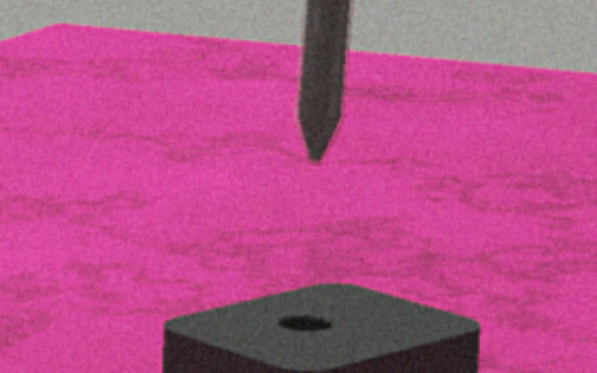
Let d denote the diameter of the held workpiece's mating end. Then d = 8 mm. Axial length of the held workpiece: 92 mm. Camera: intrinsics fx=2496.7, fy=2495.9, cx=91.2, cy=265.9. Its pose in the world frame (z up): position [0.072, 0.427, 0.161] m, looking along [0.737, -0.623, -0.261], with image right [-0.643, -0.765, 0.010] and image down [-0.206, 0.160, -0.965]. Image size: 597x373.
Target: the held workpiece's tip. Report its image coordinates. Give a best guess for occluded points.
x=315, y=164
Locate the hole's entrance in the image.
x=305, y=323
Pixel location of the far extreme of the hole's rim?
x=306, y=315
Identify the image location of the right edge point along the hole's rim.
x=332, y=324
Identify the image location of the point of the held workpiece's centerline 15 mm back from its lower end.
x=322, y=75
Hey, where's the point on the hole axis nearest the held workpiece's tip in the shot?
x=311, y=158
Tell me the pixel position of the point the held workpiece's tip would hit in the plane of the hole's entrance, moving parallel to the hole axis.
x=309, y=330
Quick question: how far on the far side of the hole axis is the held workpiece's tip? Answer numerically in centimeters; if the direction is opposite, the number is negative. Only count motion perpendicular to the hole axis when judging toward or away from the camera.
-0.42
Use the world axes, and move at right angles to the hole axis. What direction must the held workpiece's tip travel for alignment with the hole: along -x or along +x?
+x
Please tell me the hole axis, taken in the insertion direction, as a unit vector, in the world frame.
[0.00, 0.00, -1.00]
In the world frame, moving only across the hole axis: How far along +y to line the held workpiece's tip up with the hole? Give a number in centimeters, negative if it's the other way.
-0.26
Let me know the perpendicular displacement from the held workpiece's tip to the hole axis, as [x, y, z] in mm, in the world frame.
[3.4, -2.6, 0.0]
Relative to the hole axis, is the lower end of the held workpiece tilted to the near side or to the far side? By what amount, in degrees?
29° to the near side
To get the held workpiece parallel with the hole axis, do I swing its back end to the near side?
yes
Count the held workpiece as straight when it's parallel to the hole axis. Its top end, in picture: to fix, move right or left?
left
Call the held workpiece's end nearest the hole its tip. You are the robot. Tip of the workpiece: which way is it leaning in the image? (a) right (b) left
b
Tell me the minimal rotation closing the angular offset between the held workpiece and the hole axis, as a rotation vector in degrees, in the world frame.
[-22, -18, 0]
